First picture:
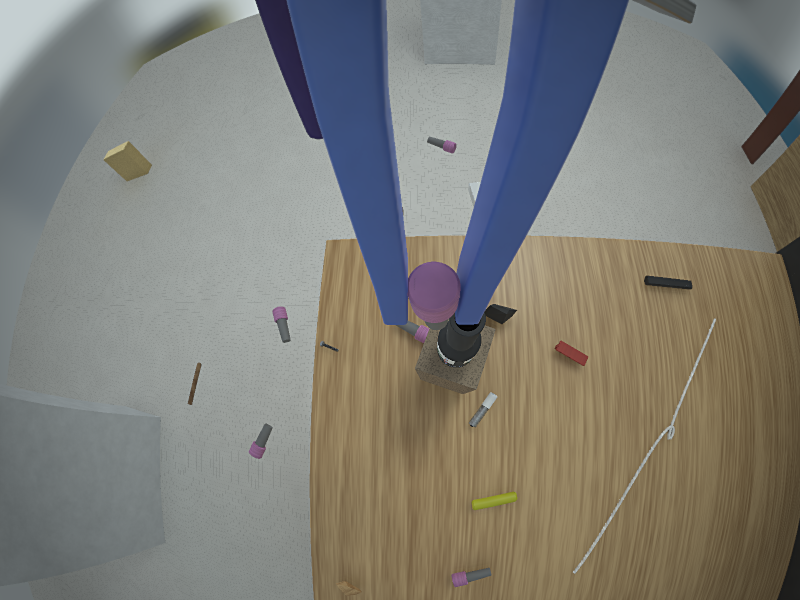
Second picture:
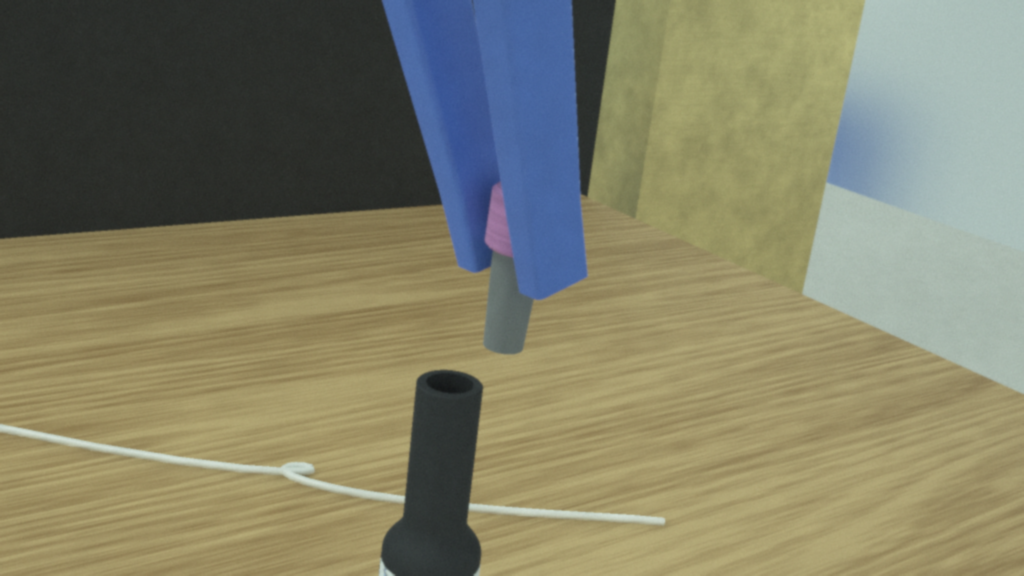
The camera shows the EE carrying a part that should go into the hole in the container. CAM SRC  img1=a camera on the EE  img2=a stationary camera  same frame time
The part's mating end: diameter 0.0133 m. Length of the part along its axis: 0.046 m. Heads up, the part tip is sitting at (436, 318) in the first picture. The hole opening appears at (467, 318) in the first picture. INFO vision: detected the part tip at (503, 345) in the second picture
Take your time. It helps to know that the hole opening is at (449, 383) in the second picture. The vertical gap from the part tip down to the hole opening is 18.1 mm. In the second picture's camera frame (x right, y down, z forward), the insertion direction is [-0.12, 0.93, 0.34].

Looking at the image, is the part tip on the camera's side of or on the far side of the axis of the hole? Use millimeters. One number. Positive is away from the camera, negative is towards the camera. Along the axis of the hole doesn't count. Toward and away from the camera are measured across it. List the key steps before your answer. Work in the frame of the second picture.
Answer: The second picture: bottom at (503, 345), hole at (449, 383)
The first picture: bottom at (436, 318), hole at (467, 318)
Let g be the gap along the axis, d the offset away from the second picture's camera, and s the offset to the right in the second picture
s ≈ 13.8 mm
In the second picture it looks 11.8 mm out along the axis: 0.91 g + 0.42 d - 0.01 s = 11.8
In the first picture it looks -13.9 mm across the axis (right is positive): 0.97 d - 0.25 s = -13.9
Solving: g = 18.1 mm, d = -10.8 mm
Final answer: -10.8
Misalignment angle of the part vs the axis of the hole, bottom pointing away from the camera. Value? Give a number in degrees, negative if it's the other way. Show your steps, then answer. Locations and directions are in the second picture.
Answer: If it were straight, the part would be seen about 67° from end-on
It's seen about 67° from end-on
Its upper end leans 67 - 67 = 0°
Final answer: 0
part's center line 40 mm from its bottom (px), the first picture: (433, 291)
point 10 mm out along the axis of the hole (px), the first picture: (469, 313)
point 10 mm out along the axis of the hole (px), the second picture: (453, 351)
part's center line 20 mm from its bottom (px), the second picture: (513, 279)
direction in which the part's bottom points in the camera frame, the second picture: [-0.15, 0.93, 0.35]
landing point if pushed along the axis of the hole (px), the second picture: (495, 404)
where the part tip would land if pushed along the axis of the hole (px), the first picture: (436, 327)
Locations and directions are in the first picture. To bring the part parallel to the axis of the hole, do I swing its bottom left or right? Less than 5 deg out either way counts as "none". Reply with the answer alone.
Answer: none
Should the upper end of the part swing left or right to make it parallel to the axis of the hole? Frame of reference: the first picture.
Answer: right
